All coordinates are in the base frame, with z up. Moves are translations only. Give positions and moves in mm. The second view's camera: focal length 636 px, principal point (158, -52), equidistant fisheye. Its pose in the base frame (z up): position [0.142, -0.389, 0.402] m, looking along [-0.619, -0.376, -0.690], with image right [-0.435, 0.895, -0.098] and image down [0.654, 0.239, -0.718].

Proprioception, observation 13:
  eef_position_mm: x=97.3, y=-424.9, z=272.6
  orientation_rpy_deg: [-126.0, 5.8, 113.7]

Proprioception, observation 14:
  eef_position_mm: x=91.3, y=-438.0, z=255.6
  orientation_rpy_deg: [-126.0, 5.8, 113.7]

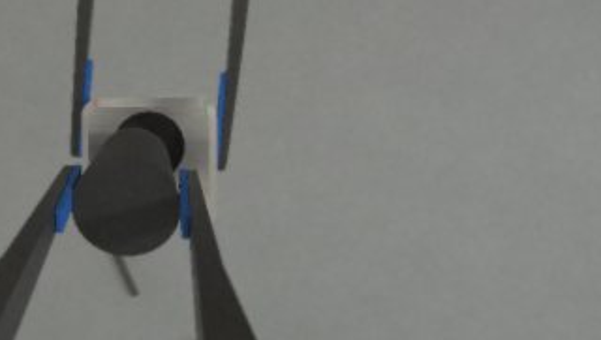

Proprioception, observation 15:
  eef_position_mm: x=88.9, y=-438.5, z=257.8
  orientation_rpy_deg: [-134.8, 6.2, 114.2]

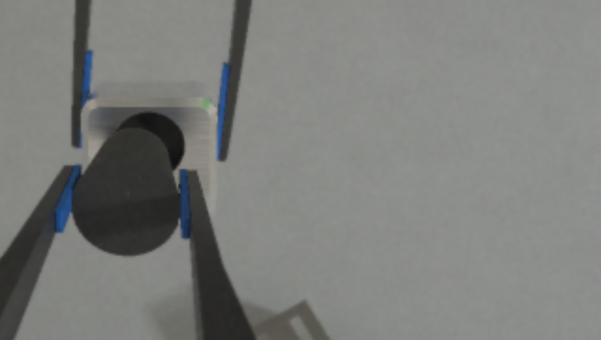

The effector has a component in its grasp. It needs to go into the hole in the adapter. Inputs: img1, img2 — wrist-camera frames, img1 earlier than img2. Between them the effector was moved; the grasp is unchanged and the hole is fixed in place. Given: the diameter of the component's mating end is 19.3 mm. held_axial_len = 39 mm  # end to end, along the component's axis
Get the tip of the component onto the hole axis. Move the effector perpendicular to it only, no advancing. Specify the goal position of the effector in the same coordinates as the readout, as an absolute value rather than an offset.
x=85.6, y=-435.5, z=259.1

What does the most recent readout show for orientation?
[-134.8, 6.2, 114.2]
